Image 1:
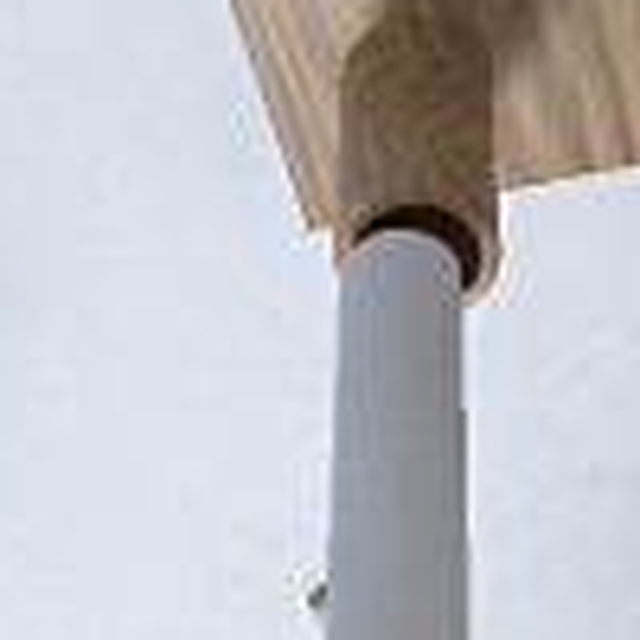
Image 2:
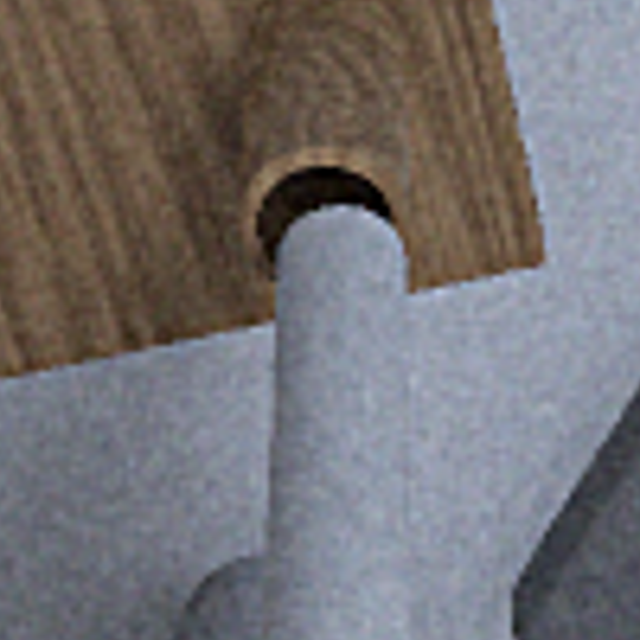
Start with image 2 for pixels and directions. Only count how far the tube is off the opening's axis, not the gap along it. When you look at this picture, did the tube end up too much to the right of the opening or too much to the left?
right

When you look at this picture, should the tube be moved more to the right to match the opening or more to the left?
left
